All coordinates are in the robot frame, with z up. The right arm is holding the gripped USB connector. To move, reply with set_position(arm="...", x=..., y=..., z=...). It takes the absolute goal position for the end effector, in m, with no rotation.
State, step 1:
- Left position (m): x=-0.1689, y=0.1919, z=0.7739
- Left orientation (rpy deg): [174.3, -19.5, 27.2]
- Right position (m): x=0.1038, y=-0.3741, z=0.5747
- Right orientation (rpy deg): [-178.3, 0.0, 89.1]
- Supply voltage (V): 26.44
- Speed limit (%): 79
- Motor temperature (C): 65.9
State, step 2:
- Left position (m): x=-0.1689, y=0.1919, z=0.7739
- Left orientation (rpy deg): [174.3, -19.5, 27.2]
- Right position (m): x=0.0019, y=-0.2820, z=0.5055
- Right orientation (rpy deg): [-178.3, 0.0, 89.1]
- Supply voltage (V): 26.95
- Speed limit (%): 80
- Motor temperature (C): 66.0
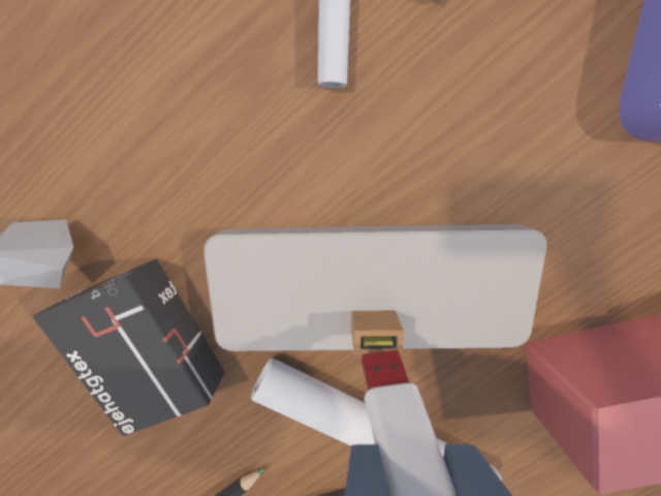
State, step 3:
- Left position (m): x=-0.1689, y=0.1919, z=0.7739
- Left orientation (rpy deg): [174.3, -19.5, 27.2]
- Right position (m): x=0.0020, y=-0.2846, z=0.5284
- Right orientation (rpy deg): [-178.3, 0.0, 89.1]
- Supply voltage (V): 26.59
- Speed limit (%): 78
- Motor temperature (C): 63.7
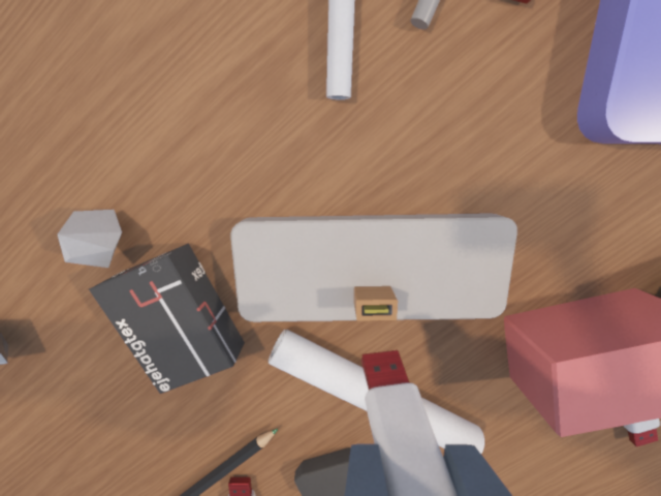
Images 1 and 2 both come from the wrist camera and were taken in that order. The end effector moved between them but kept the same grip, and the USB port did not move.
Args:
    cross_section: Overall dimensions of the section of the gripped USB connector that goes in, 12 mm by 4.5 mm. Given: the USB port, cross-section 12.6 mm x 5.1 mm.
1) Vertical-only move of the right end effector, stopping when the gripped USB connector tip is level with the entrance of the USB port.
set_position(arm="right", x=0.0020, y=-0.2846, z=0.5011)
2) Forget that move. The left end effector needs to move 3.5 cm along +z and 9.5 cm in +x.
set_position(arm="left", x=-0.0739, y=0.1919, z=0.8089)
